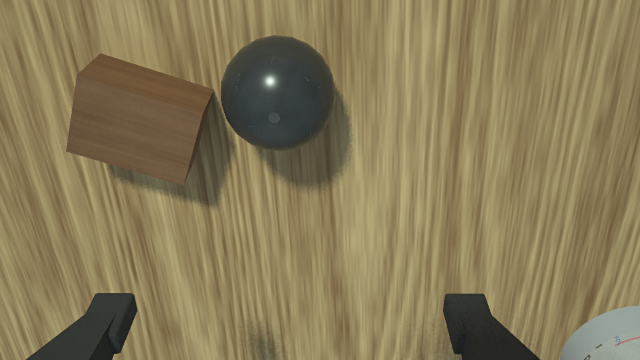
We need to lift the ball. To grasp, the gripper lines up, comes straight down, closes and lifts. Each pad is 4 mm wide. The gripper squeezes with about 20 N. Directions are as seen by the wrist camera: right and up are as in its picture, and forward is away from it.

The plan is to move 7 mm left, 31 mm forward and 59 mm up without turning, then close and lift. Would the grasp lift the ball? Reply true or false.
false

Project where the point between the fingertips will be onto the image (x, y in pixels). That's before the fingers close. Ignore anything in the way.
[274, 102]

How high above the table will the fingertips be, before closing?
34 mm
